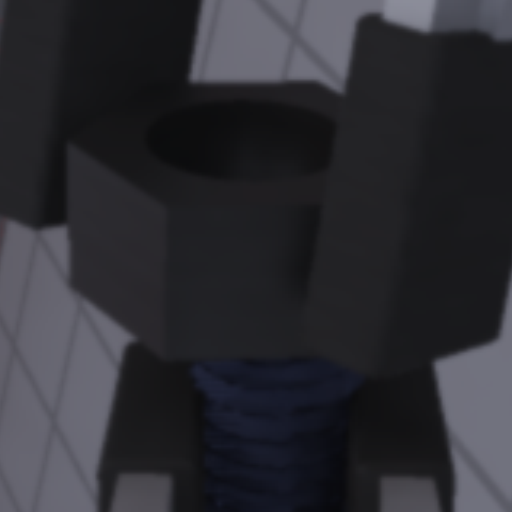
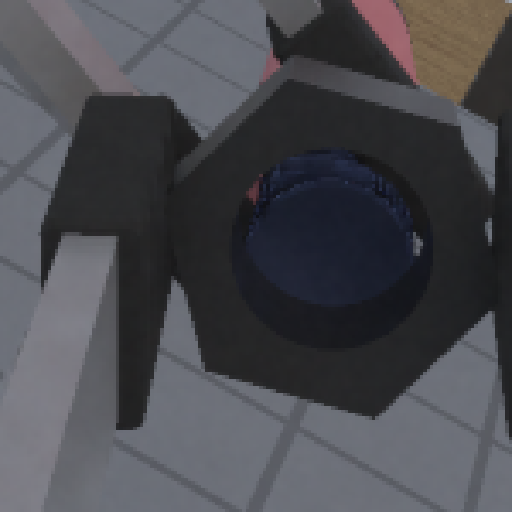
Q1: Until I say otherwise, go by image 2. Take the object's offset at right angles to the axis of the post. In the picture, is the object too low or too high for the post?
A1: It's too high in the picture.

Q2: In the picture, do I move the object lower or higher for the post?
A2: Move it lower in the picture.

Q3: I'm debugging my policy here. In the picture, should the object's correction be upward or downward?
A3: Downward
